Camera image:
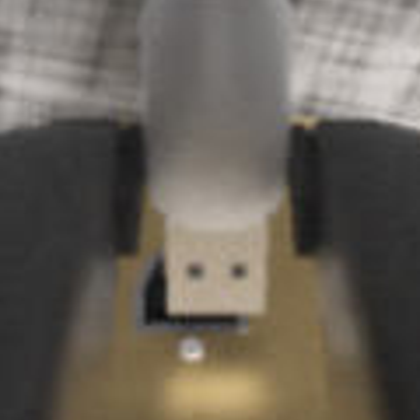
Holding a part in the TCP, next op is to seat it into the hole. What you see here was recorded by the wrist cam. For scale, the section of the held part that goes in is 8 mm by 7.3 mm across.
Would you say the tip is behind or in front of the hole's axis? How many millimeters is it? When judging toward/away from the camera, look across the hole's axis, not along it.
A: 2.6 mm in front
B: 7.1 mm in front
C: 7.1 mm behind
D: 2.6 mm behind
A

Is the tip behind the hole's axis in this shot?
no

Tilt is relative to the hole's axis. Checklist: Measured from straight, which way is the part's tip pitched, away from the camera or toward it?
The tip is pitched 2.9° away from the camera.

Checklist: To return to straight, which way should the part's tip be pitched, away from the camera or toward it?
The tip should be pitched 2.9° toward the camera.
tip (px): (216, 280)
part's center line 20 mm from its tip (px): (216, 114)
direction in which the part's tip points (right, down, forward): [0.00, 0.67, 0.74]
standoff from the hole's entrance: 4.4 mm
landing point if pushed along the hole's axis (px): (216, 313)
